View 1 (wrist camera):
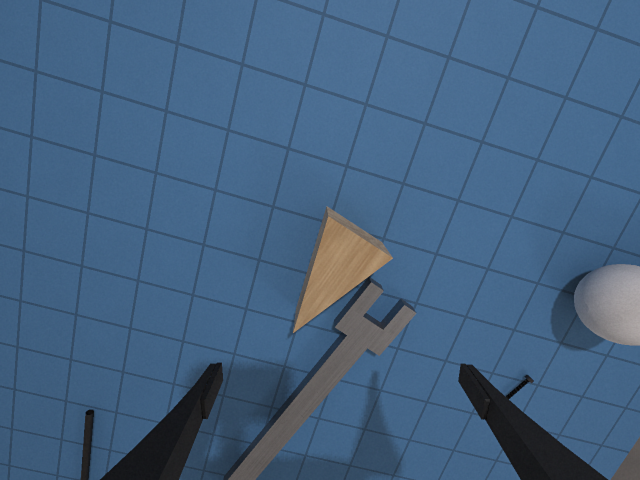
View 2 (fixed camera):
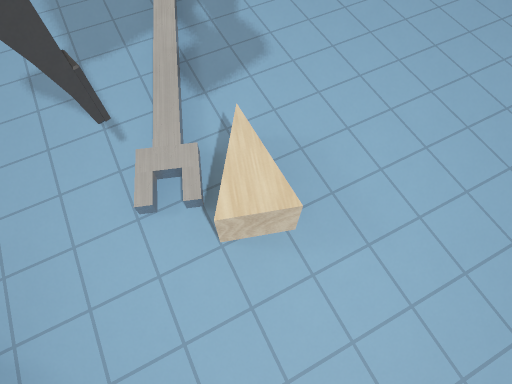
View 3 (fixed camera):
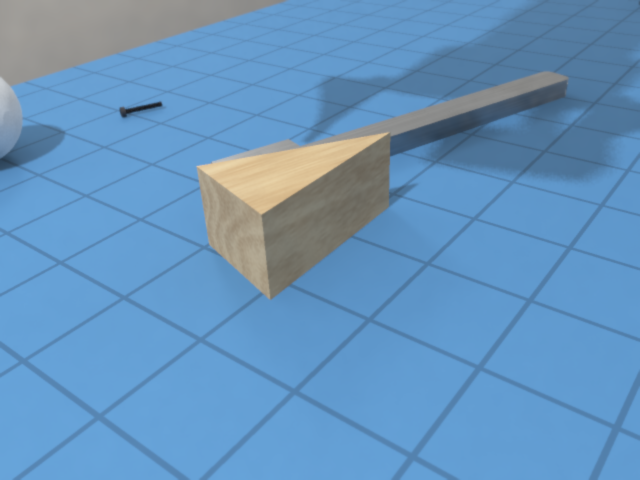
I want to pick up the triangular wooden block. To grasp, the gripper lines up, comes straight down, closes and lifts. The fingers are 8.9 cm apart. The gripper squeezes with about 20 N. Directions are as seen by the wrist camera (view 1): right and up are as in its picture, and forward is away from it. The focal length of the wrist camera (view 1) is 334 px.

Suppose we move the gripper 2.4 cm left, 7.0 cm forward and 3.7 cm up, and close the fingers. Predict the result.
A finger hits the triangular wooden block on the way in.
